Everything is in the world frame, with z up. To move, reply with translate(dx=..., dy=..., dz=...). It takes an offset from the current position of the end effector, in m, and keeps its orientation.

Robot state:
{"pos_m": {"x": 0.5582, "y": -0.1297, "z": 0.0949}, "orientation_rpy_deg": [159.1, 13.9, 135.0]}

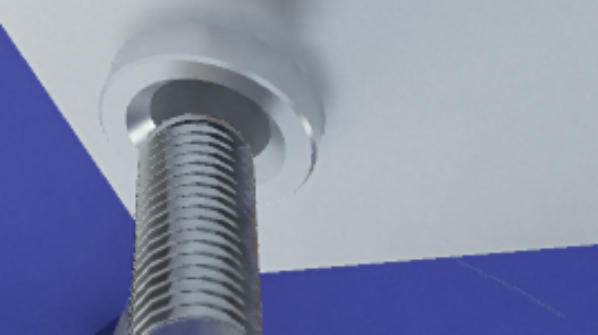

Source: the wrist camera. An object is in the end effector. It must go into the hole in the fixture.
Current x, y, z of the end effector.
{"x": 0.5582, "y": -0.1297, "z": 0.0949}

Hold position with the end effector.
translate(dx=0.0000, dy=0.0000, dz=0.0000)
